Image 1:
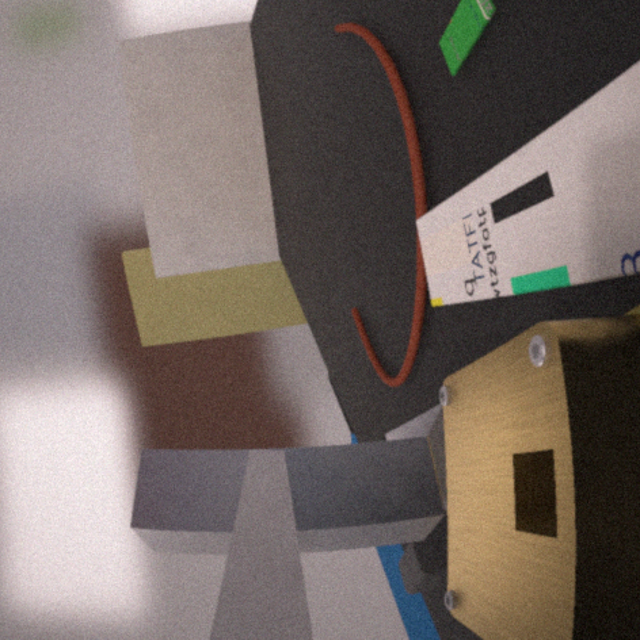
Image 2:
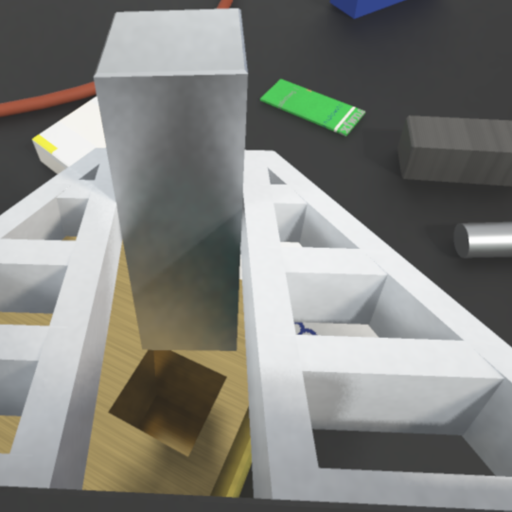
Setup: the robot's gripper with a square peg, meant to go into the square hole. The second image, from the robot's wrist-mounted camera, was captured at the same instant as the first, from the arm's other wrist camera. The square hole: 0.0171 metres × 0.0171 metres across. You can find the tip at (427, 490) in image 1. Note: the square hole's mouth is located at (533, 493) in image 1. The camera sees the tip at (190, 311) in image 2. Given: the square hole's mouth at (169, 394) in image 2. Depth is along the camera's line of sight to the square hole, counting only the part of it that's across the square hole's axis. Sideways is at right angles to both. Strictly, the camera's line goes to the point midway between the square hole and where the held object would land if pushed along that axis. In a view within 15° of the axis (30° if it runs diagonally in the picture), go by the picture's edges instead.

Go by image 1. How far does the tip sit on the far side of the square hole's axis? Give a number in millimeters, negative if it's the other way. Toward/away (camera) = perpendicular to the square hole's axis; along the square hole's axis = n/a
-2.9

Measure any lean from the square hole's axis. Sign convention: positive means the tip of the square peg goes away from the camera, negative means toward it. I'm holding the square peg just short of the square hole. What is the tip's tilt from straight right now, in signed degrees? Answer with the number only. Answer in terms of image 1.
-2

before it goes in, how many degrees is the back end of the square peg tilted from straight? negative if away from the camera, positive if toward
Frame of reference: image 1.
-2°

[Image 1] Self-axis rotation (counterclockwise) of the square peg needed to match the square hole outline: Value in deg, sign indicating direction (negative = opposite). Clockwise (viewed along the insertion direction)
-25

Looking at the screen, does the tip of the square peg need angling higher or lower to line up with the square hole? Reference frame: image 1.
Lower

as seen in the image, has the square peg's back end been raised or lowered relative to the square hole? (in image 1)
it's been lowered.

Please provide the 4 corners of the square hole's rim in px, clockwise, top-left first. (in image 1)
(512, 453), (553, 448), (557, 538), (515, 530)

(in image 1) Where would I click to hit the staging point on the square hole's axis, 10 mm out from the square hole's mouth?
(489, 501)

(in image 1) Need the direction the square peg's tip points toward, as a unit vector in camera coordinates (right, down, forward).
[1.00, -0.05, -0.02]

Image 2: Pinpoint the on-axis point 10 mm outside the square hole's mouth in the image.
(168, 366)

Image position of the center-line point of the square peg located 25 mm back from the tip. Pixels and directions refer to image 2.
(184, 205)

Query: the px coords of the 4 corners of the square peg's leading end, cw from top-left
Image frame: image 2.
(150, 275), (233, 275), (236, 352), (142, 350)

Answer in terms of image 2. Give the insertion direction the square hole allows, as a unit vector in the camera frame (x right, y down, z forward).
[0.01, 0.78, 0.63]

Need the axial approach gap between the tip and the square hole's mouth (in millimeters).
23.2

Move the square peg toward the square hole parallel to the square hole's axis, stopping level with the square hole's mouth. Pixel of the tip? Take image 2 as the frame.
(189, 382)

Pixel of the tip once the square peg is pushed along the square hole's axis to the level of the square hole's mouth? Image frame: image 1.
(538, 473)

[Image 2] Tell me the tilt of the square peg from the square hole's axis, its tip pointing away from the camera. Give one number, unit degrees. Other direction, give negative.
1
